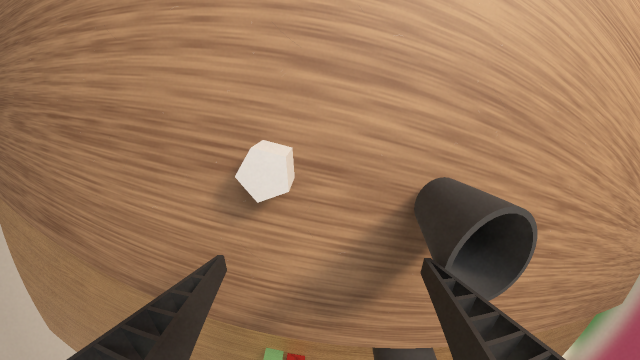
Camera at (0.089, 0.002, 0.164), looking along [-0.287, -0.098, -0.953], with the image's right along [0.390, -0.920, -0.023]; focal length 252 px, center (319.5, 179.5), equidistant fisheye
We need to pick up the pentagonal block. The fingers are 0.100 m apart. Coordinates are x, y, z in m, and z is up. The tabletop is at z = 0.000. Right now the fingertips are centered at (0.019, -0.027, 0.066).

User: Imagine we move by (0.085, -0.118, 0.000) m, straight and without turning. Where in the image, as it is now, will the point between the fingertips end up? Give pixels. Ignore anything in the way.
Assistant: (557, 201)

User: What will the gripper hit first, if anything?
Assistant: The cup

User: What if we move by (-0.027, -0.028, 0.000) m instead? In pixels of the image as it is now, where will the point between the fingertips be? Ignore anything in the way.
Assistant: (350, 316)

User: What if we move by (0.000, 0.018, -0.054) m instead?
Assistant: (299, 209)
